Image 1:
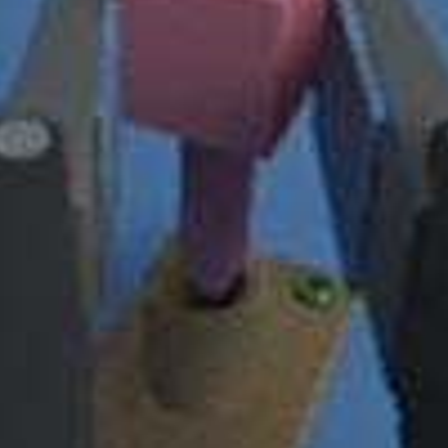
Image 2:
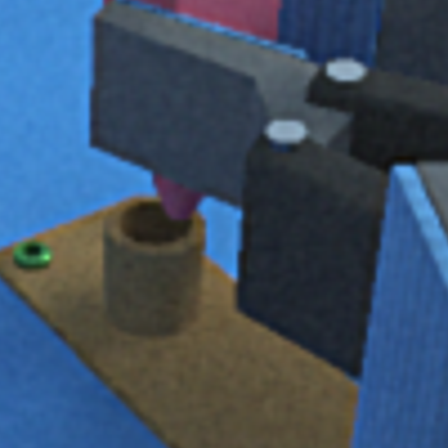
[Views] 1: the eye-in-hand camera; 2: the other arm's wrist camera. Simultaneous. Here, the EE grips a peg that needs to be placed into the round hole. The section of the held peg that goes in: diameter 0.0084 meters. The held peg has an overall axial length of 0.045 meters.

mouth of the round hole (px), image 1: (204, 279)
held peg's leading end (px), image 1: (211, 283)
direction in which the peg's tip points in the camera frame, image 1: [0.01, 0.85, 0.52]
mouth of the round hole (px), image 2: (155, 222)
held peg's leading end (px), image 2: (180, 211)
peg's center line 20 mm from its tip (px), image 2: (185, 98)
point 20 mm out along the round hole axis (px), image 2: (158, 111)
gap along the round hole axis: 3.2 mm
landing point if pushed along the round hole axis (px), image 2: (180, 229)
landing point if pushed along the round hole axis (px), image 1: (210, 302)

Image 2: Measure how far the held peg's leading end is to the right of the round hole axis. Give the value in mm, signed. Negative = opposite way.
+3.8

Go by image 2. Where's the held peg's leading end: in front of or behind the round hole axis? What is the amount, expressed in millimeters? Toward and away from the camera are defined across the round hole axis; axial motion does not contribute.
1.4 mm in front

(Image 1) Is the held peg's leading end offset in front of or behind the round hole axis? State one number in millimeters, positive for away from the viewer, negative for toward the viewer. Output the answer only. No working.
-3.9

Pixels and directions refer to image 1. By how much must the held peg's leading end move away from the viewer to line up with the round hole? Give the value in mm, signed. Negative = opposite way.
+3.9

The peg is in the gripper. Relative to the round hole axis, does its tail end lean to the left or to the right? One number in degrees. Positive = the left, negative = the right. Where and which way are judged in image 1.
0
